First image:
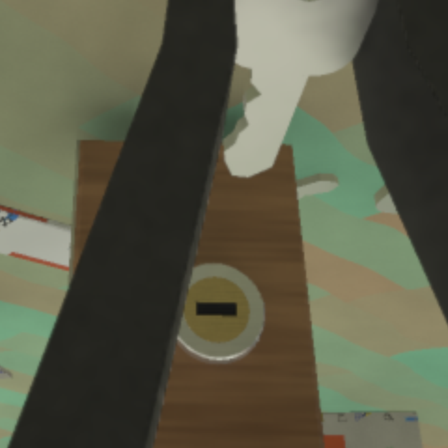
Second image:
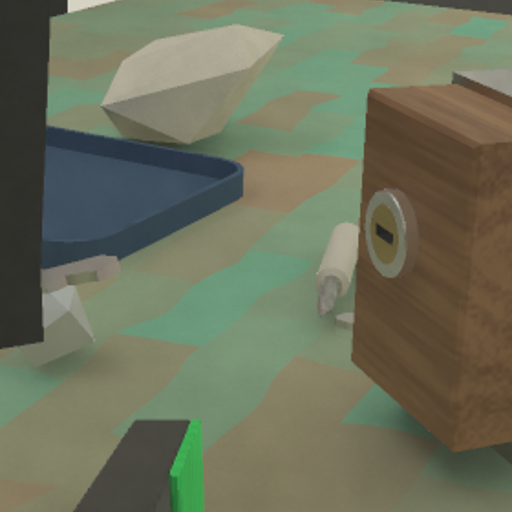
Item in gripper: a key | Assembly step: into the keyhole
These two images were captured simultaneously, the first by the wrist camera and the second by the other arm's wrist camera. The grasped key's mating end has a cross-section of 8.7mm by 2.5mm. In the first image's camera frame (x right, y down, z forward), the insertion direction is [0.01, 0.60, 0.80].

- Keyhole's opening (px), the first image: (216, 309)
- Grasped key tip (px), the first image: (239, 169)
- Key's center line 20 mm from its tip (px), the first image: (272, 80)
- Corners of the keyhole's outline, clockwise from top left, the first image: (195, 301), (236, 302), (237, 316), (195, 315)
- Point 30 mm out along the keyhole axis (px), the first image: (229, 256)
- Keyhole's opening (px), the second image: (384, 234)
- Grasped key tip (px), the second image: (118, 263)
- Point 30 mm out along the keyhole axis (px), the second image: (269, 246)
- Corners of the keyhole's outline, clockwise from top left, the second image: (376, 222), (393, 234), (392, 246), (375, 234)
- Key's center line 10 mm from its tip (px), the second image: (73, 275)
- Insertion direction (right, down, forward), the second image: [0.89, -0.11, 0.45]
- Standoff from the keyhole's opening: 67 mm
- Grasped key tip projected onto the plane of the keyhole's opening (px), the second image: (388, 235)
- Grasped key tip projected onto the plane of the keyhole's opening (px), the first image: (206, 310)
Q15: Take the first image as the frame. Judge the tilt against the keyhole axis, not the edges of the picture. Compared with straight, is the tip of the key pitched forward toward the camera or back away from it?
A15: The tip is pitched forward toward the camera.
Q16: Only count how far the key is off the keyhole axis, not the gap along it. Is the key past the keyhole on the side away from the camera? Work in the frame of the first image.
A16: No
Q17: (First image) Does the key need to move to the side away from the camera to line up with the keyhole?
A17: Yes
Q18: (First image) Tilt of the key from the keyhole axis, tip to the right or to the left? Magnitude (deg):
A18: 5 degrees left
